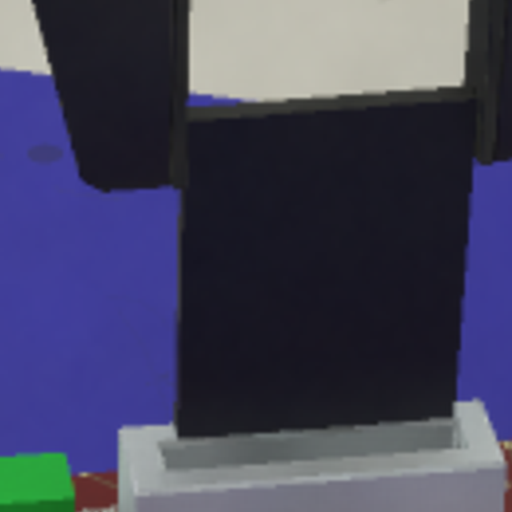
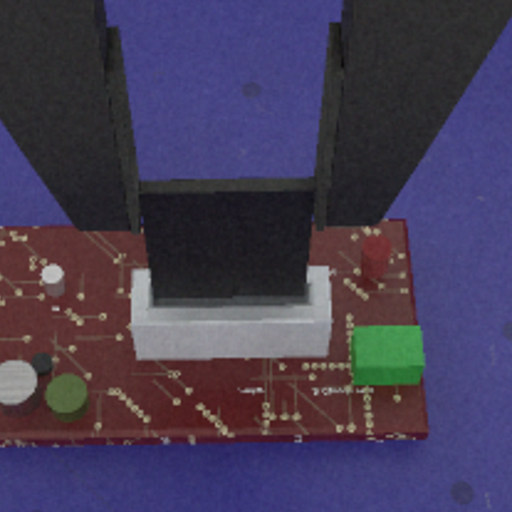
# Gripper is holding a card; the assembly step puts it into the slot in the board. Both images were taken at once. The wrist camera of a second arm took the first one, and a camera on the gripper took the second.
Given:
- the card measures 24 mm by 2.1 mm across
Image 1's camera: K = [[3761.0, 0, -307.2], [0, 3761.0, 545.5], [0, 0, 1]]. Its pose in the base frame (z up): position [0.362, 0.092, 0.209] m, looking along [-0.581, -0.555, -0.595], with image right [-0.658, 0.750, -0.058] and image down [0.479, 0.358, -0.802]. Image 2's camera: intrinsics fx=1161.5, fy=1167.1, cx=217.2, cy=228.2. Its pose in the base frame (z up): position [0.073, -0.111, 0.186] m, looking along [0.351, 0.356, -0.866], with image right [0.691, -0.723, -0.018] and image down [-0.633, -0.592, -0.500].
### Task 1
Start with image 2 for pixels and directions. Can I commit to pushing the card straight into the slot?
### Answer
Yes. It's lined up and straight, so push it straight in.
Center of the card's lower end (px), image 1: (313, 423)
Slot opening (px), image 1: (310, 444)
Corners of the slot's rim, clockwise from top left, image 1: (159, 443), (453, 420), (462, 445), (166, 468)
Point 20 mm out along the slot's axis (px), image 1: (320, 248)
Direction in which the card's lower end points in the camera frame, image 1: [0.06, 0.80, 0.60]
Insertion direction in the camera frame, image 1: [0.06, 0.80, 0.60]
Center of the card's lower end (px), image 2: (228, 292)
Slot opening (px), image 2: (230, 294)
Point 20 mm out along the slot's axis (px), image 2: (229, 231)
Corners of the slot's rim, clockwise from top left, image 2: (151, 285), (310, 282), (311, 303), (150, 306)
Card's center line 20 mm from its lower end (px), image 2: (227, 229)
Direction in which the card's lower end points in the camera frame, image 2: [0.02, 0.50, 0.87]
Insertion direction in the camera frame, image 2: [0.02, 0.50, 0.87]
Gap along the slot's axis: 1.8 mm
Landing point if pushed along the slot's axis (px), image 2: (228, 297)
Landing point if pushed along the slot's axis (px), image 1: (313, 440)
